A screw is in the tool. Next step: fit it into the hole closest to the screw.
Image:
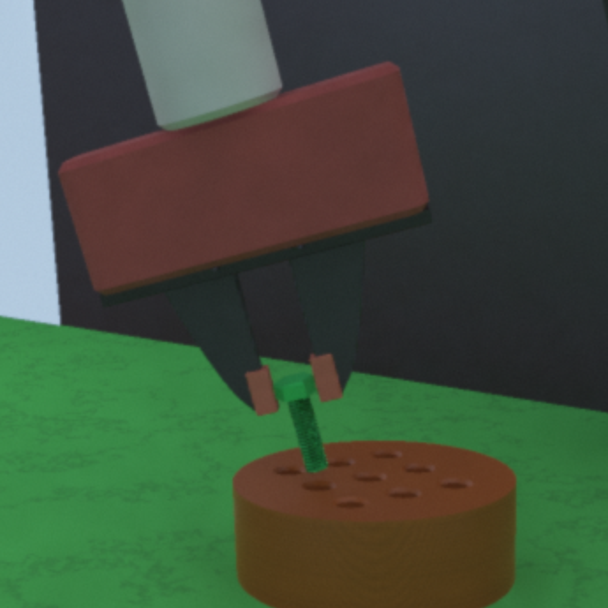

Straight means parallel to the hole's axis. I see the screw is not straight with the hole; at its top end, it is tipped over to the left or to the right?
It is tipped to the left.
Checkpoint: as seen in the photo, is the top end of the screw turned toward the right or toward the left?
left
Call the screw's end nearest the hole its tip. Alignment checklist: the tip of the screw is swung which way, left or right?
right
